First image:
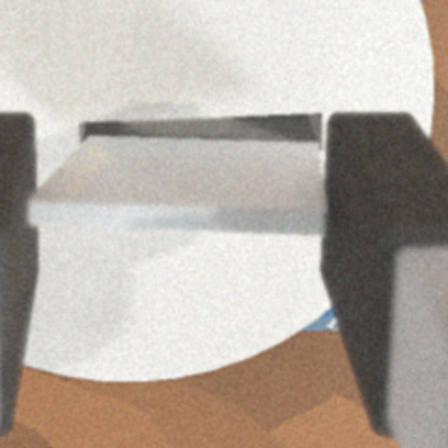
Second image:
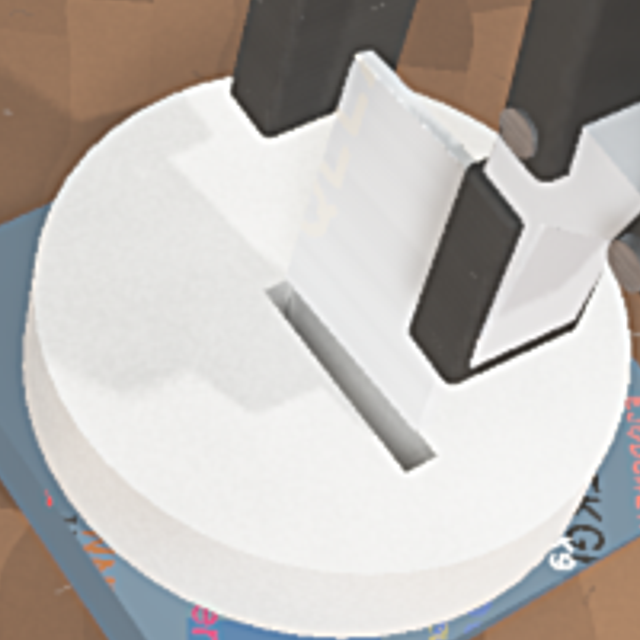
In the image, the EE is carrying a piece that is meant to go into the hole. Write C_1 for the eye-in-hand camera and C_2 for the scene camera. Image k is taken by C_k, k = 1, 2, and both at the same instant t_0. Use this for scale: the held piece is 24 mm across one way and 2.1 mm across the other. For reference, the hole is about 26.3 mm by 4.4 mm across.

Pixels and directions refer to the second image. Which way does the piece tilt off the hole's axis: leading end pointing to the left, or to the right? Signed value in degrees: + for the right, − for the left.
0
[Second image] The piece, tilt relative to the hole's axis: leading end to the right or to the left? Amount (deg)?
0 degrees
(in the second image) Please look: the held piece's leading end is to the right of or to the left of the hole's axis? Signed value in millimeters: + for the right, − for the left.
0.0
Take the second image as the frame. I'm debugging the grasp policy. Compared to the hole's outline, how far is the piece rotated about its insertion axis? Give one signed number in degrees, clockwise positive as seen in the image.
2°
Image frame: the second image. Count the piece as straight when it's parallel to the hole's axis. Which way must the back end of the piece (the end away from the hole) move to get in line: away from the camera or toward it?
Toward it
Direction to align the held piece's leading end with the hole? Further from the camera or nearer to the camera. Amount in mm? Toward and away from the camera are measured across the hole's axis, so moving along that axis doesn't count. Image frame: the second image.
0.0 mm
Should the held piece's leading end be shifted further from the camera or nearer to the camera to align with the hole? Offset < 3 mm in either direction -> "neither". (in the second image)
neither
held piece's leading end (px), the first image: [202, 149]
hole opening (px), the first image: [200, 136]
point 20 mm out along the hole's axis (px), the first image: [211, 204]
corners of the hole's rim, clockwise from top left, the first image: [78, 121], [322, 112], [322, 150], [80, 160]
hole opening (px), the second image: [348, 371]
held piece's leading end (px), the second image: [356, 350]
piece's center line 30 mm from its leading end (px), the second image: [429, 140]
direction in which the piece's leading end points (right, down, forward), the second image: [-0.17, 0.74, 0.65]
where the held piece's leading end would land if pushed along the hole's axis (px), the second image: [348, 371]
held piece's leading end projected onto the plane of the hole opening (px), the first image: [200, 136]
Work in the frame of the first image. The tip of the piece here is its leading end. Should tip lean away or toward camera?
toward
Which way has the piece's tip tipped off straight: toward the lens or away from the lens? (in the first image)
Away from the lens, by 10°.
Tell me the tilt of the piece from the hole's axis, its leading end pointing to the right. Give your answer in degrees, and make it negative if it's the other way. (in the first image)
6
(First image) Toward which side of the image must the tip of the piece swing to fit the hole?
Left
